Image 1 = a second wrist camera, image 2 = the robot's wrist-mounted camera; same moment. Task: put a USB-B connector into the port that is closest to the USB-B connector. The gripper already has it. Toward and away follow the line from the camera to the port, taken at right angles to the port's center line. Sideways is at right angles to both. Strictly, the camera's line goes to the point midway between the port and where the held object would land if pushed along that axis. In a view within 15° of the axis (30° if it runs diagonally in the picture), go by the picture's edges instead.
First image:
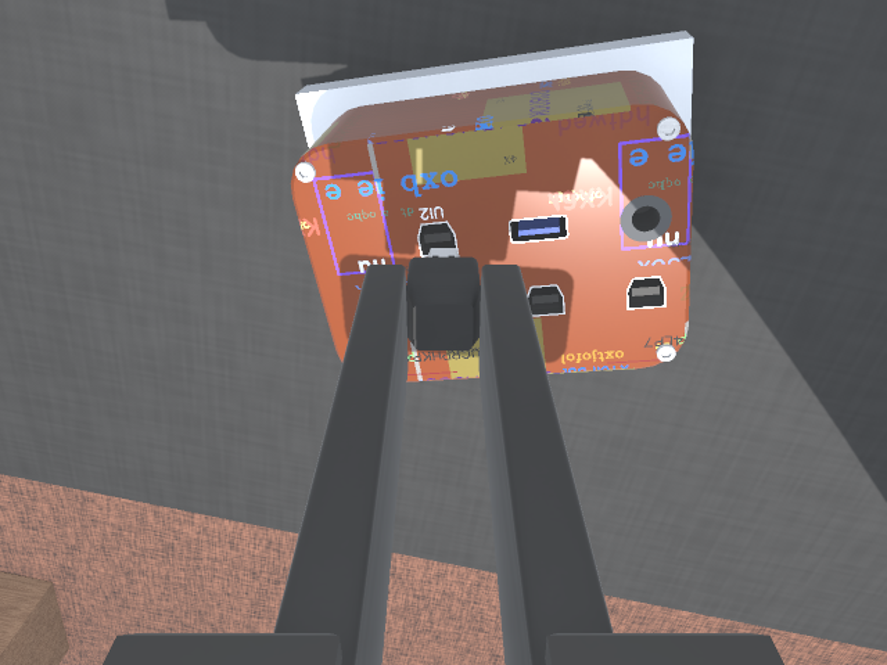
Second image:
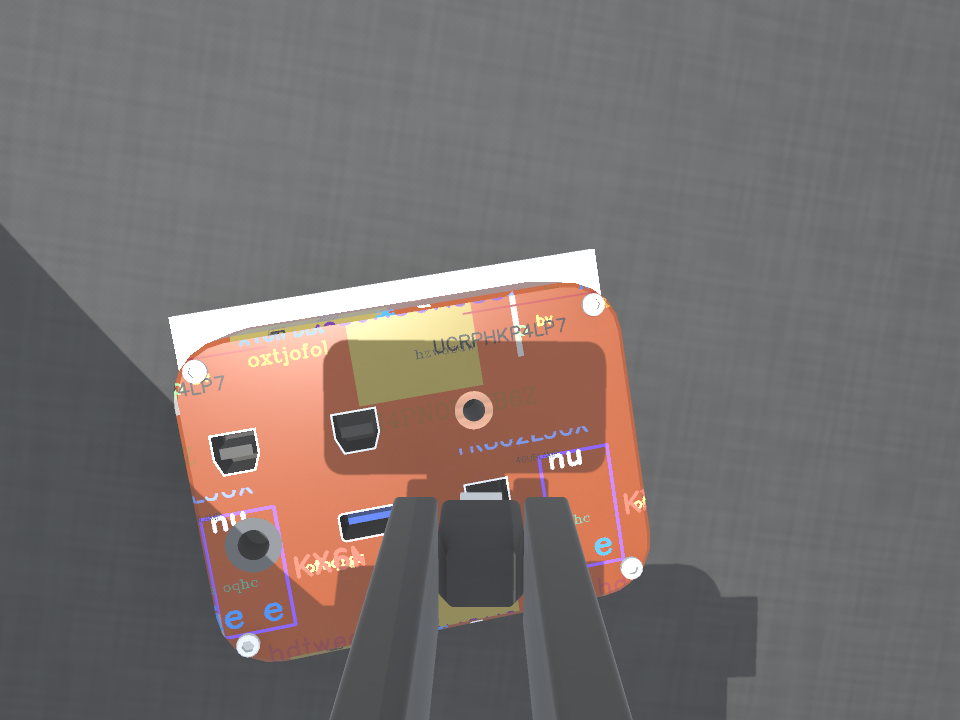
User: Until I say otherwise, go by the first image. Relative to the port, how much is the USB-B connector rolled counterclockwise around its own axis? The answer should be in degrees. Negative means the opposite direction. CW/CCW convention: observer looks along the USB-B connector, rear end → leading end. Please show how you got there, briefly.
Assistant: Across its leading end, its midline runs from [425, 262] to [461, 262]
Matched to the port, that would run from [426, 265] to [460, 260]
So it's rolled about 9° clockwise
Final answer: -9

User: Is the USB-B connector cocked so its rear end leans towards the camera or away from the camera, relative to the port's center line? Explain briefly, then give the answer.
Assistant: Leading end at [443, 262]
30 mm back along its center line: [443, 323]
If it were straight, that would be at [424, 333]
The difference has a component of 14.0 px towards the camera
At about 4.45 px/mm, that's 14.0 / 4.45 = 3.1 mm
Its rear end leans asin(3.1 / 30) = 6° that way, so its leading end points away from the camera
Final answer: towards
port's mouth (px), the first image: [436, 239]
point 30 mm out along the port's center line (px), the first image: [417, 300]
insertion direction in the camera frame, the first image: [0.12, -0.53, 0.84]
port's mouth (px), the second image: [488, 500]
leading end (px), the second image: [480, 510]
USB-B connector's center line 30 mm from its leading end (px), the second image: [480, 573]
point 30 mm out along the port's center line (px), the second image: [511, 544]
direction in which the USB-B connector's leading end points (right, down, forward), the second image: [0.00, -0.16, 0.99]
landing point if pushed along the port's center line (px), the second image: [474, 496]
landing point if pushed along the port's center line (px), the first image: [448, 243]
